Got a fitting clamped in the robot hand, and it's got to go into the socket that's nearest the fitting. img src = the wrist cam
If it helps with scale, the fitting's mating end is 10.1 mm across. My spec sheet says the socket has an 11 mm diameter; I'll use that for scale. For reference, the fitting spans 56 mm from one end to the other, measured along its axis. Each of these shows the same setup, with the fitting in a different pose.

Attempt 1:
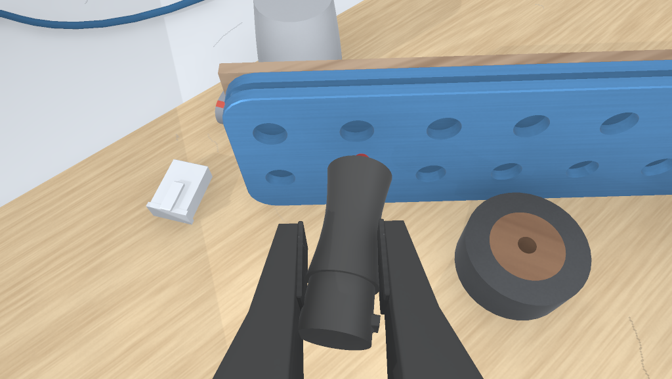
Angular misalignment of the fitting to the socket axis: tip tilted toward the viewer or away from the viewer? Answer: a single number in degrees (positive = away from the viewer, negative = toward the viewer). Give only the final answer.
0.9

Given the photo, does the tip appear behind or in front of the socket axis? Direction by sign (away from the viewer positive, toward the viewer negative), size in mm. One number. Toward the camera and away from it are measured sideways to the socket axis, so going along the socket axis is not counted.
2.6
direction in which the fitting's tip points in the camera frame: [0.16, -0.84, 0.51]

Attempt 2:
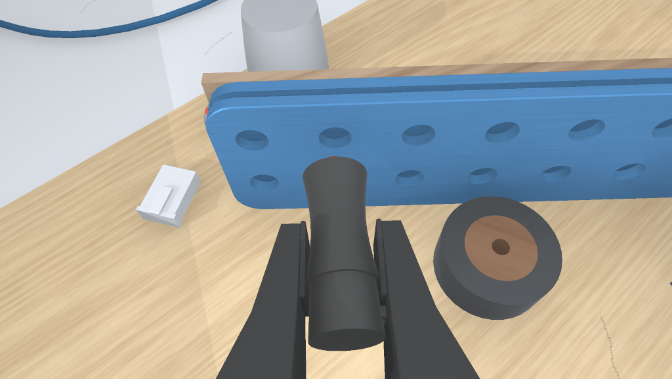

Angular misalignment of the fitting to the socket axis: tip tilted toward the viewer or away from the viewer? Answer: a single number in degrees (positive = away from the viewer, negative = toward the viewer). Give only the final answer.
2.4

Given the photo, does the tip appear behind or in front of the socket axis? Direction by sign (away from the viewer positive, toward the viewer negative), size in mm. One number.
-1.8
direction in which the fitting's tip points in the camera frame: [-0.06, -0.83, 0.56]

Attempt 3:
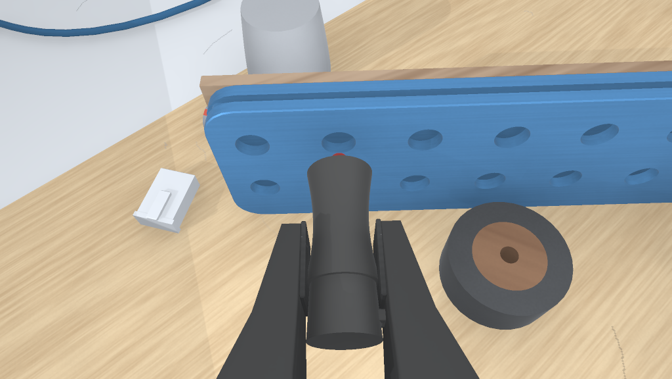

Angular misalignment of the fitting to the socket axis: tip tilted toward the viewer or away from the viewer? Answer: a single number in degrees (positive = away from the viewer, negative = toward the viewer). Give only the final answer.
0.0

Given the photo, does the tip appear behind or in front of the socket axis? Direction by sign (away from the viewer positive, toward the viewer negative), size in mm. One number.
0.0
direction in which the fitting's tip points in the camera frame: [-0.02, -0.86, 0.52]

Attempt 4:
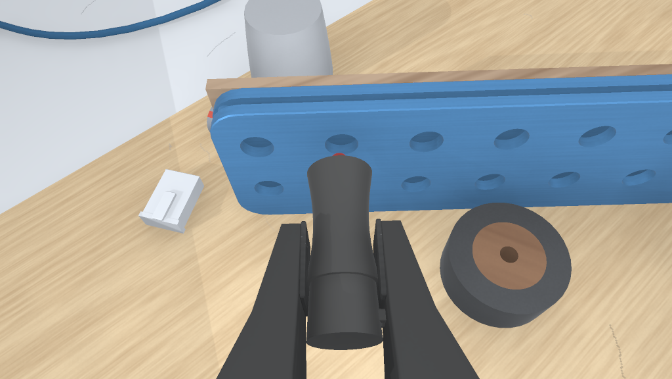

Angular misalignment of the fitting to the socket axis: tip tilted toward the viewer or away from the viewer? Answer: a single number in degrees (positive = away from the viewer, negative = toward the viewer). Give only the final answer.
0.0

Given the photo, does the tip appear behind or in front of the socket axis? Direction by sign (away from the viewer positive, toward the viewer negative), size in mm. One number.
-2.6
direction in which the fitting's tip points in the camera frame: [-0.02, -0.85, 0.52]

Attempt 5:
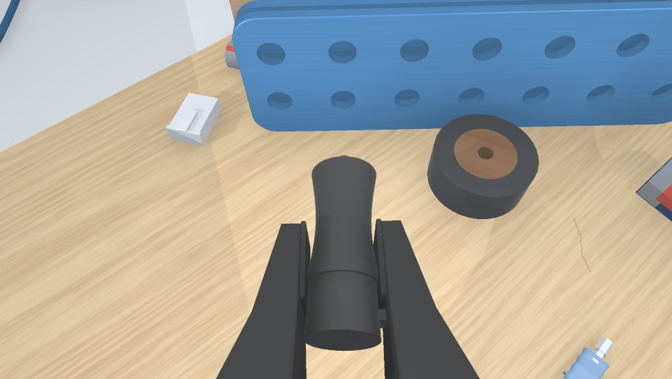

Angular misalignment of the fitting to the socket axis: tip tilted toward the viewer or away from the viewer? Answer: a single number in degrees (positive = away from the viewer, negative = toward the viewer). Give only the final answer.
1.5

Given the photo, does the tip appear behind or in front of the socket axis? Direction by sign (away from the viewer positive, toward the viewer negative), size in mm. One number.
-3.4
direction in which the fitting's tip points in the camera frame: [0.02, -0.83, 0.55]
